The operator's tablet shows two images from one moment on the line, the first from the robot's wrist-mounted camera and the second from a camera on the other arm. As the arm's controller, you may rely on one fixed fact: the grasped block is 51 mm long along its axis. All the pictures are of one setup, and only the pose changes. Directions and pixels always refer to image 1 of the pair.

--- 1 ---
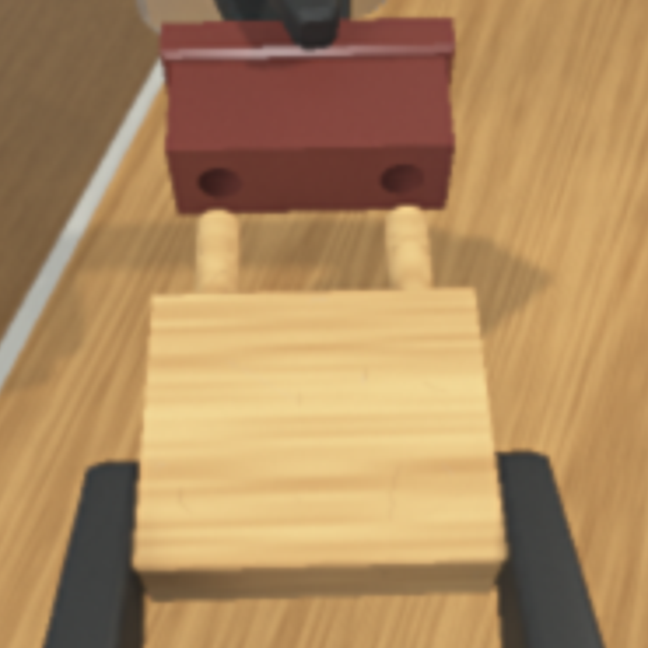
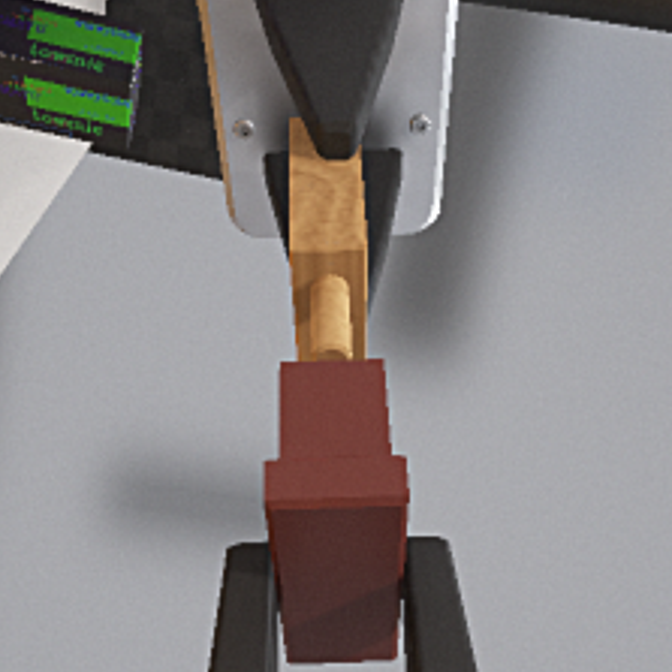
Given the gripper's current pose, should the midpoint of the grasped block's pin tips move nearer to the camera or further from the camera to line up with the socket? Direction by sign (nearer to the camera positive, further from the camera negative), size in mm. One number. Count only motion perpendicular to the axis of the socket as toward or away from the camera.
0.0

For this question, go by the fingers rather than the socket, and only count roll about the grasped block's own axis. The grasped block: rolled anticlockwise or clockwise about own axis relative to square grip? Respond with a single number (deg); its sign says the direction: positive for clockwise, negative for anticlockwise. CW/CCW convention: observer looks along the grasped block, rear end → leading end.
0

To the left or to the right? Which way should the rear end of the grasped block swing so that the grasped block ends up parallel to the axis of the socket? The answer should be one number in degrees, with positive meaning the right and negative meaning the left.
0

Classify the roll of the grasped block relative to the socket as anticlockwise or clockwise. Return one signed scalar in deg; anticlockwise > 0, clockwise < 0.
0

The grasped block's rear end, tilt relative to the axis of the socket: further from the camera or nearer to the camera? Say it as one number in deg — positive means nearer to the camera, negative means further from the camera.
0

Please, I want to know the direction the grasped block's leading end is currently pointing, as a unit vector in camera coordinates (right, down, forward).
[-0.03, -0.86, 0.51]

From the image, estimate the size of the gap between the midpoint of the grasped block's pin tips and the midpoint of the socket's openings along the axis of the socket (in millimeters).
6.6

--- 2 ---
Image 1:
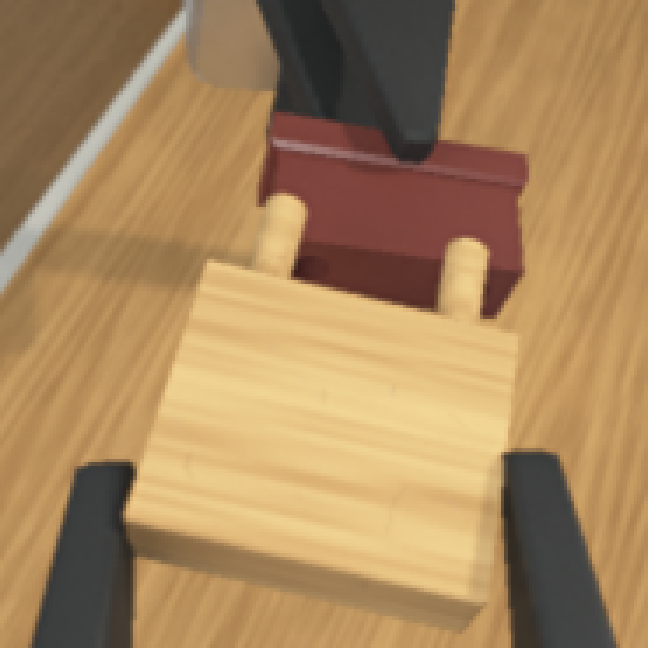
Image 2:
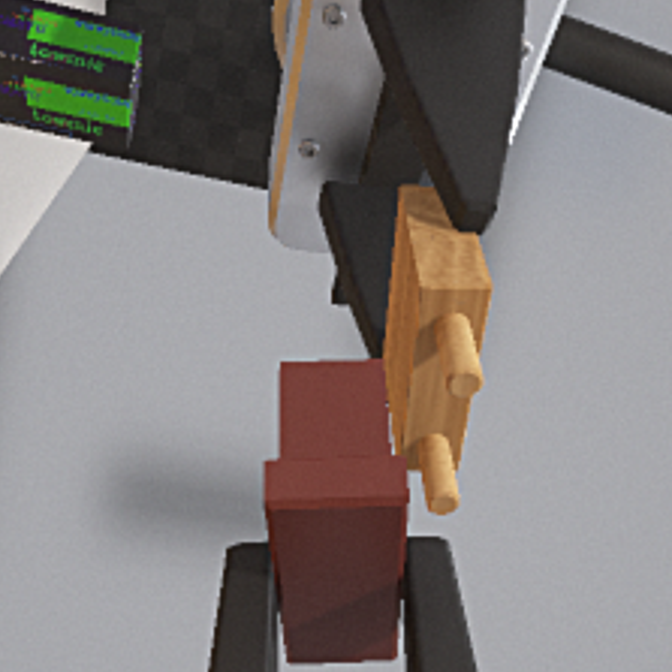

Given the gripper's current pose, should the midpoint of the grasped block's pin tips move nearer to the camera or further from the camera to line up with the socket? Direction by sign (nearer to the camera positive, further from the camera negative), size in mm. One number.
-19.9

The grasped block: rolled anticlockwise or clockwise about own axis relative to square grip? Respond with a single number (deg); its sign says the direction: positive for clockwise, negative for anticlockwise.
8

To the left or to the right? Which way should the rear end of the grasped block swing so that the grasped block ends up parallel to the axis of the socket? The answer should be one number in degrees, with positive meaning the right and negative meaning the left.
9

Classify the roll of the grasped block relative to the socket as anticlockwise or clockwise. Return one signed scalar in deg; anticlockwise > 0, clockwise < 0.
4

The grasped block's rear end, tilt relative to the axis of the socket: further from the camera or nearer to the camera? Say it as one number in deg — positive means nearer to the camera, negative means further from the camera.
2

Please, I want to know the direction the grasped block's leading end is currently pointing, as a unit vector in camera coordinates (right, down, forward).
[0.19, -0.83, 0.52]

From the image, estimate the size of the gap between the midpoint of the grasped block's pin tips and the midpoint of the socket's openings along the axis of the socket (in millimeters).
5.4
